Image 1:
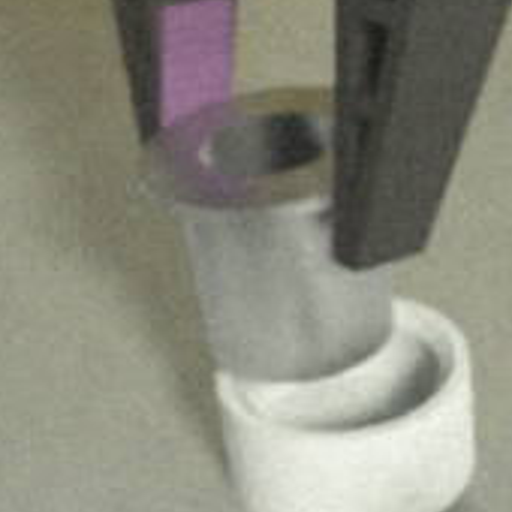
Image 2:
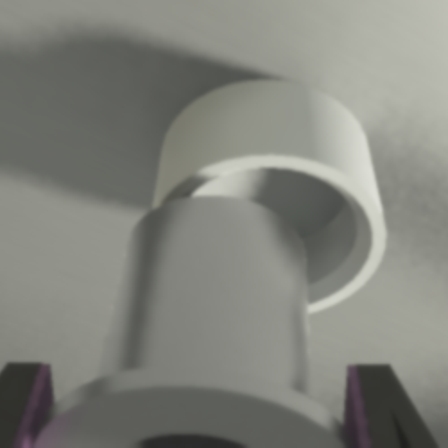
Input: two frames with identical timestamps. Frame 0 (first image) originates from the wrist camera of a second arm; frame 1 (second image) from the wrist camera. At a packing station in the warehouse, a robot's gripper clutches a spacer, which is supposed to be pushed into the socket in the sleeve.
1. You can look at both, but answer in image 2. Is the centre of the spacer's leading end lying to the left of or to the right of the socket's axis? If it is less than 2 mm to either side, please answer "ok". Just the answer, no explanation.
Left
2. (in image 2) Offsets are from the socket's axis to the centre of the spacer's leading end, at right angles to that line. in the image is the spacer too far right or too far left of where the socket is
too far left
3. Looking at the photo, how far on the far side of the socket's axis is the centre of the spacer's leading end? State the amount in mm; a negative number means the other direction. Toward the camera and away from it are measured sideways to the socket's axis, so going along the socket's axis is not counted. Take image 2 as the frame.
0.6
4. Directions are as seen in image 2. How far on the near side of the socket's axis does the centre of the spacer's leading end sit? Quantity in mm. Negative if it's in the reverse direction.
-0.6
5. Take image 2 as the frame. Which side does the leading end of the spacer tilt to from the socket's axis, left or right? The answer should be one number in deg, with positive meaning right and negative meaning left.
2
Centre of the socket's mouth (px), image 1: (341, 363)
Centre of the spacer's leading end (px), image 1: (302, 330)
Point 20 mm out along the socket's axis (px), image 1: (327, 239)
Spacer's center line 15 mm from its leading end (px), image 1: (286, 238)
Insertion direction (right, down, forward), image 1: [0.12, 0.80, 0.58]
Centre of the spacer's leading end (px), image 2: (215, 259)
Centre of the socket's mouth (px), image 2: (267, 244)
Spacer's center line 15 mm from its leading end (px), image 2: (206, 355)
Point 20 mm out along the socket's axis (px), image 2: (270, 372)
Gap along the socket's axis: 2.4 mm
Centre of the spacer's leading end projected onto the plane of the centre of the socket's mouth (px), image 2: (216, 246)
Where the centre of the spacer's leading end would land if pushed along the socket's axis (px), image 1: (303, 344)
